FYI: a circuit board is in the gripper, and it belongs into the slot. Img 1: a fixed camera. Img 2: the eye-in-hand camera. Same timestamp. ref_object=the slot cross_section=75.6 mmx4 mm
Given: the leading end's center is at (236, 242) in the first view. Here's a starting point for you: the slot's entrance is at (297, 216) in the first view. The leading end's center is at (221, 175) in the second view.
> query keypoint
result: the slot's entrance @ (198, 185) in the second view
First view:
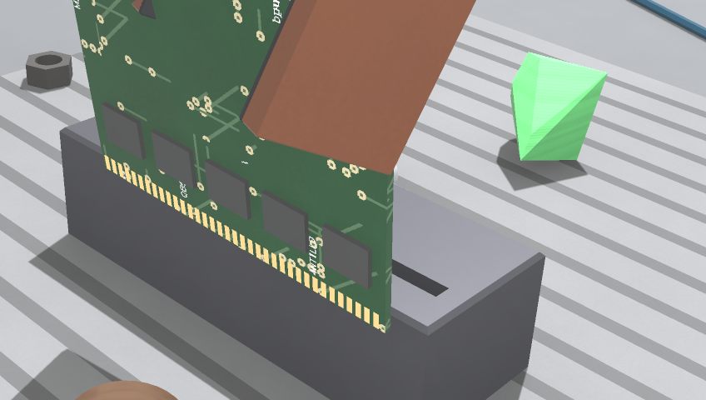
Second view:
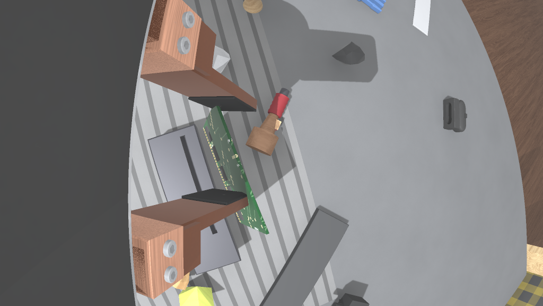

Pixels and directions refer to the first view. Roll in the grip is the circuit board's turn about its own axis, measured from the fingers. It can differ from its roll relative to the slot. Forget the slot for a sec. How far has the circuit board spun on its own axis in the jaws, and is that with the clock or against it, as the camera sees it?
24 degrees against the clock

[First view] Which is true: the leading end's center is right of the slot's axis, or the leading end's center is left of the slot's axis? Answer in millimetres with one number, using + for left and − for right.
12

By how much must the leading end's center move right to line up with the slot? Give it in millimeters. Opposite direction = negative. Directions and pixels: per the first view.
12

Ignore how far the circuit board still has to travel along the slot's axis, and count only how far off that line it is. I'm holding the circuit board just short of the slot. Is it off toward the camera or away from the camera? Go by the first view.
It's off toward the camera.

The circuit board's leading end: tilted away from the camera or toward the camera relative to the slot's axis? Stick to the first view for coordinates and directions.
Away

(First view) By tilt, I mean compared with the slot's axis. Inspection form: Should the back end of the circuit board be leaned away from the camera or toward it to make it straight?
The back end should be leaned 11° away from the camera.

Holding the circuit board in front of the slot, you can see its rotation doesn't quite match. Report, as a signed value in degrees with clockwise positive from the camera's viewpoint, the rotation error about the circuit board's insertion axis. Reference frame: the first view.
-3 degrees

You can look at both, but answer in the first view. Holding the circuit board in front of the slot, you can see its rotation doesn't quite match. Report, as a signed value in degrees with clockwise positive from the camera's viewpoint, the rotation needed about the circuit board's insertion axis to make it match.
+3 degrees

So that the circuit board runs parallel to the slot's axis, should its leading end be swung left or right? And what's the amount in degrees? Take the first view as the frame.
Left, 4 deg

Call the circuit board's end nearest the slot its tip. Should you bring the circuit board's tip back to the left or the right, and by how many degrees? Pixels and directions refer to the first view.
The left, 4°
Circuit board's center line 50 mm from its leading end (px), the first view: (213, 16)
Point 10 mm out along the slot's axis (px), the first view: (298, 173)
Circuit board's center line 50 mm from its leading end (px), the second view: (237, 169)
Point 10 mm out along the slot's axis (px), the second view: (197, 187)
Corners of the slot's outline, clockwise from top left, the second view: (179, 136), (184, 135), (217, 232), (212, 234)
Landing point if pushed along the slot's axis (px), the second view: (221, 174)
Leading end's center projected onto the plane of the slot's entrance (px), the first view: (236, 255)
